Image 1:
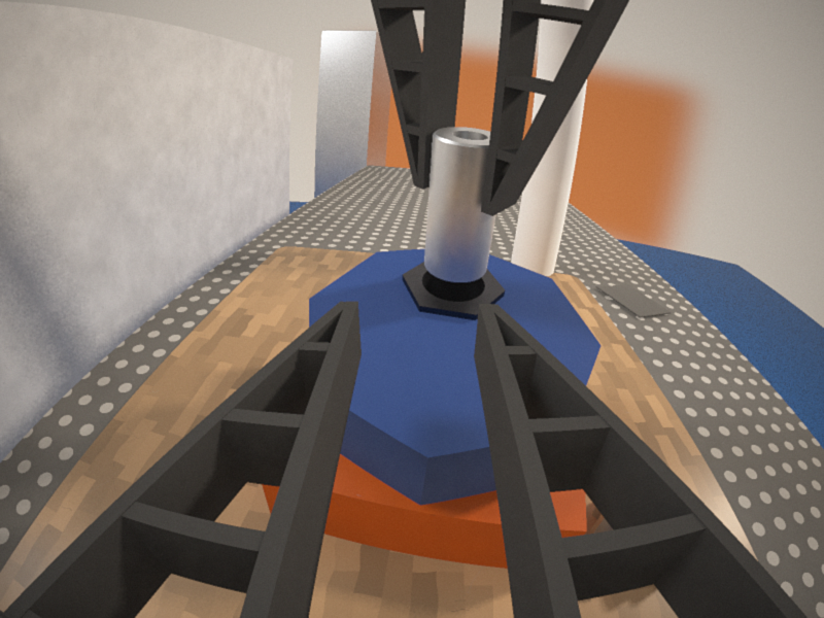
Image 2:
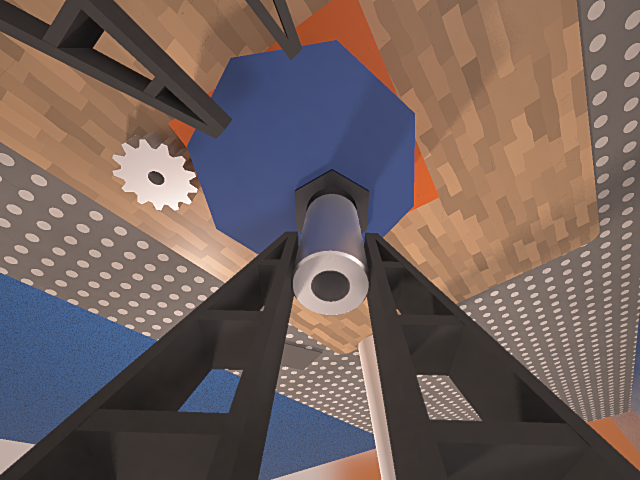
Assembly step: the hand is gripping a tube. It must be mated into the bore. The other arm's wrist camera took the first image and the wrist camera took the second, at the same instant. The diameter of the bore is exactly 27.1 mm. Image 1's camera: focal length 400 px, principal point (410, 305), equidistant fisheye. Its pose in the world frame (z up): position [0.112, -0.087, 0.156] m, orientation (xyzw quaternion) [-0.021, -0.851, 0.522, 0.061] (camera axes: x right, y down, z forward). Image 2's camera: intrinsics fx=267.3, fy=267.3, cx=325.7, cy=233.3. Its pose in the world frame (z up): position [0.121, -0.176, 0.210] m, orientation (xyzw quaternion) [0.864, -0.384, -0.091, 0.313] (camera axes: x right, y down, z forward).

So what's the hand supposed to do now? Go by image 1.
It's lined up and straight, so push it straight in.
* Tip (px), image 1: (455, 264)
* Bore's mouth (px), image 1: (453, 282)
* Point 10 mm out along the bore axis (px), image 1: (456, 262)
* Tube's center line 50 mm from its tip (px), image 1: (469, 146)
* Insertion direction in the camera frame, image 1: [-0.04, 0.78, 0.63]
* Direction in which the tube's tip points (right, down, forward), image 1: [-0.04, 0.78, 0.63]
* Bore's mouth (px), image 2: (331, 211)
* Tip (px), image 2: (331, 218)
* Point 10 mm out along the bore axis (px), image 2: (331, 219)
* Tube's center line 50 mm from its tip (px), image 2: (330, 278)
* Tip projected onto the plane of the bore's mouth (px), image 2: (331, 211)
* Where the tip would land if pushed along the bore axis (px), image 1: (453, 282)
